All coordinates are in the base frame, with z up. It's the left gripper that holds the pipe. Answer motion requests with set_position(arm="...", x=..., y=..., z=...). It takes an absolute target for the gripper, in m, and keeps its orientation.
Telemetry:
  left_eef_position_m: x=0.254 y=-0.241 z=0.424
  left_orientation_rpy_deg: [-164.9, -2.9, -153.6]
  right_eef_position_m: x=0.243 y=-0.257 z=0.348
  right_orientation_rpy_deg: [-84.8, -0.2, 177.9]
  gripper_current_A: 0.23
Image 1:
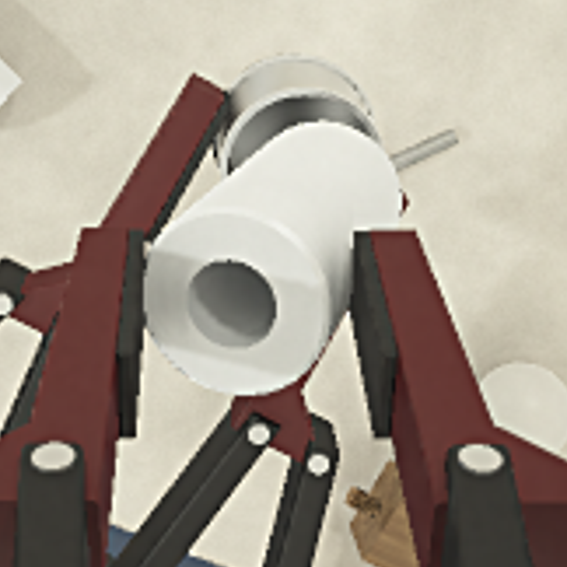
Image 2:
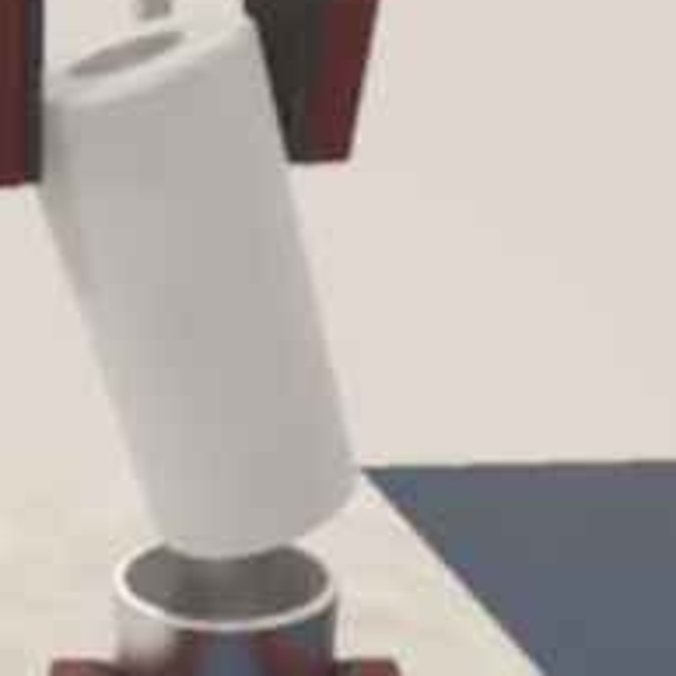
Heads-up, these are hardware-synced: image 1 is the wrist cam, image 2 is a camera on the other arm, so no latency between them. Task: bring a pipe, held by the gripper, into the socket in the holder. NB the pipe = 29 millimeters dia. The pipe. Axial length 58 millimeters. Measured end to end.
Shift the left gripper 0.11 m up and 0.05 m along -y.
set_position(arm="left", x=0.254, y=-0.291, z=0.534)
